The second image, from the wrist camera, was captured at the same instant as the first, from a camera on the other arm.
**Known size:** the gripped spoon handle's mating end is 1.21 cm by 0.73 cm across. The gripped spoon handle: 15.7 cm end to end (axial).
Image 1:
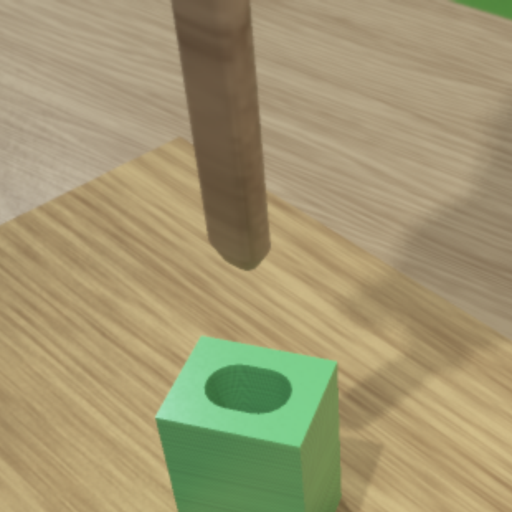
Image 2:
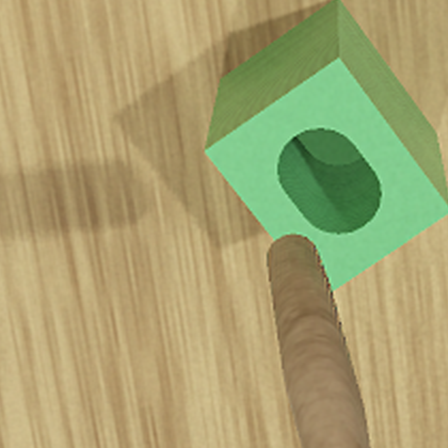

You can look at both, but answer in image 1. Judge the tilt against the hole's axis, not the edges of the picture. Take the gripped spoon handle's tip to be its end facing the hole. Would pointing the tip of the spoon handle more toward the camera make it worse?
No
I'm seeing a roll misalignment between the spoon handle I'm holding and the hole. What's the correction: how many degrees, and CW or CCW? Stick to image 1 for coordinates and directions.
16.4° CCW
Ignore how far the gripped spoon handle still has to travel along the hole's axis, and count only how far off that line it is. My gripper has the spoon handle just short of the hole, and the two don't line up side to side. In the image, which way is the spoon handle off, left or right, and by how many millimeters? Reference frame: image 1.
Right, 1.8 mm
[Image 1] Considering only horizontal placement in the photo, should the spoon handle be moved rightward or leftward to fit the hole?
It should be moved leftward.
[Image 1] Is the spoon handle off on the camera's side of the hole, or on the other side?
the other side
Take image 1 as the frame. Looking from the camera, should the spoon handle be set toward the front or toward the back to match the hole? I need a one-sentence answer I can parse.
It should be set toward the front.
